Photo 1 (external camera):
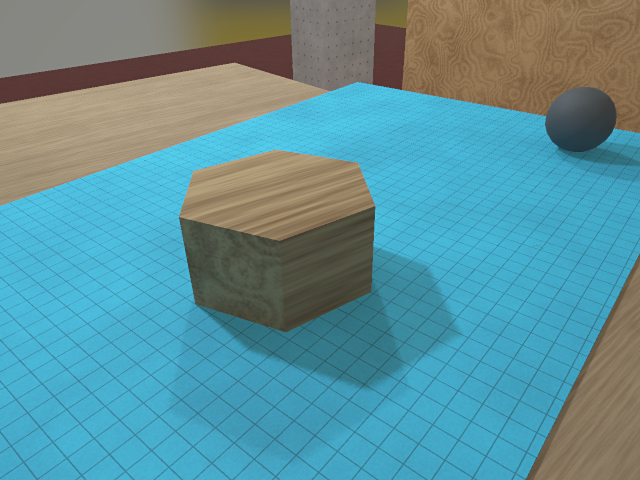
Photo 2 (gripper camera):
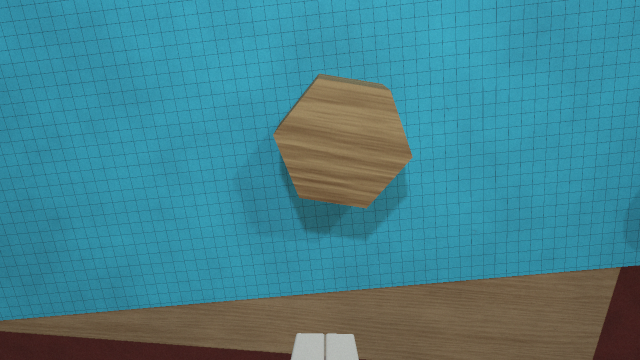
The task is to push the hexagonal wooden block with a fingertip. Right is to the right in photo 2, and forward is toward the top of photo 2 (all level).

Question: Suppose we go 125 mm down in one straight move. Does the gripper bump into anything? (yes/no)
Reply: no
